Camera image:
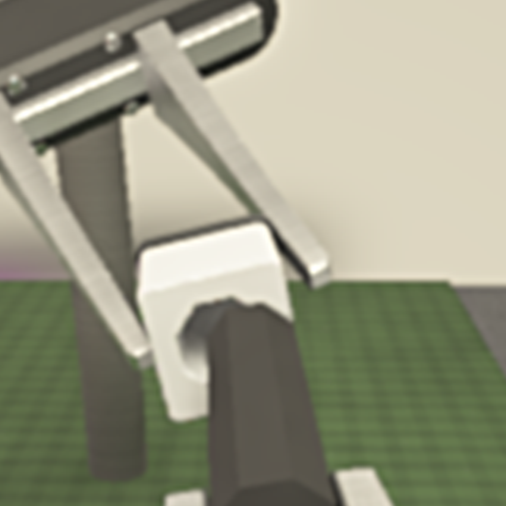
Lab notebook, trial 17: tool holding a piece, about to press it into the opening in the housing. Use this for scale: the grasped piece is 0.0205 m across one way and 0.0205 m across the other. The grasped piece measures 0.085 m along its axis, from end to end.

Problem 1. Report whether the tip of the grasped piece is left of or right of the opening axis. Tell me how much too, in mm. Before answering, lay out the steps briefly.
Tip at (252, 346), opening at (223, 343)
Gap along the axis ≈ 10.8 mm
Pushed straight in, it lands at (249, 331)
Its miss has a component of 27.3 px right
Scale that way ≈ 4.1 px/mm
Offset = 27.3 / 4.1 = 6.7 mm
Answer: Right, 6.7 mm
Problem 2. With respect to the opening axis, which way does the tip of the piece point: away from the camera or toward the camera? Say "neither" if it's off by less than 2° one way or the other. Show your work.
If it were straight, the piece would be seen about 20° from end-on
It's seen about 21° from end-on
Its tail end leans 21 - 20 = 1° away from the camera, so its tip points toward the camera
Answer: neither
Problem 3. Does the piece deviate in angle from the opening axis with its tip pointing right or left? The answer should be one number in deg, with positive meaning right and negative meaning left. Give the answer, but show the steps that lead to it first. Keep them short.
Tip at (252, 346)
50 mm back along its center line: (264, 441)
If it were straight, that would be at (273, 436)
The difference has a component of 9.9 px left
At about 5.24 px/mm, that's 9.9 / 5.24 = 1.9 mm
Its tail end leans asin(1.9 / 50) = 2° that way, so its tip points right
Answer: 2
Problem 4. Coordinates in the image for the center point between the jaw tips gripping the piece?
(270, 496)
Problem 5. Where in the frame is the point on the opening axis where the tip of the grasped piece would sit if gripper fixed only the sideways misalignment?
(226, 359)
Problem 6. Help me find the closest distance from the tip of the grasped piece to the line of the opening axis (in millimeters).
6.9 mm
